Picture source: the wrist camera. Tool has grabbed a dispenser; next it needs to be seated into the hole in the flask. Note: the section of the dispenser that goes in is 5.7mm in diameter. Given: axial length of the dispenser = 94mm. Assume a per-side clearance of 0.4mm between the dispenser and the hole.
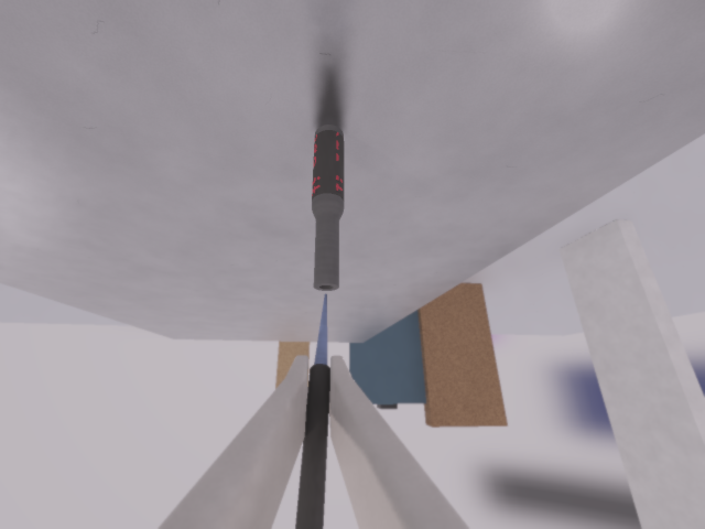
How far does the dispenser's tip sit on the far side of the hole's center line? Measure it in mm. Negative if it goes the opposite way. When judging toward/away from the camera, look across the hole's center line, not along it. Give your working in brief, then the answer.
Tip at [325, 294], hole at [326, 287]
Gap along the axis ≈ 2.7 mm
Pushed straight in, it lands at [325, 288]
Its miss has a component of 1.6 px away from the camera
Scale that way ≈ 0.64 px/mm
Offset = 1.6 / 0.64 = 2.5 mm
Answer: 2.5

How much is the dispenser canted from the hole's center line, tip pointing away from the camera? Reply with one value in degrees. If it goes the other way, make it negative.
15

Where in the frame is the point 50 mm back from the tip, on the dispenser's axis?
[317, 411]

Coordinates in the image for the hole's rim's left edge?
[319, 287]

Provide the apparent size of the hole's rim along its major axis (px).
14 px

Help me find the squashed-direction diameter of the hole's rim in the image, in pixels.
4 px

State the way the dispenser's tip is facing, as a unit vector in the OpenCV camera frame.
[0.04, -0.81, 0.59]

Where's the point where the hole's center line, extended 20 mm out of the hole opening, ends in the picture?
[325, 330]

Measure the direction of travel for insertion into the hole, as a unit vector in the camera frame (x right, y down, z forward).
[0.00, -0.93, 0.36]

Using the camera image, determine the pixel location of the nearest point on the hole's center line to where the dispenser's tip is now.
[326, 292]

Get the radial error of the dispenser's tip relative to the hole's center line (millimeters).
2.5 mm
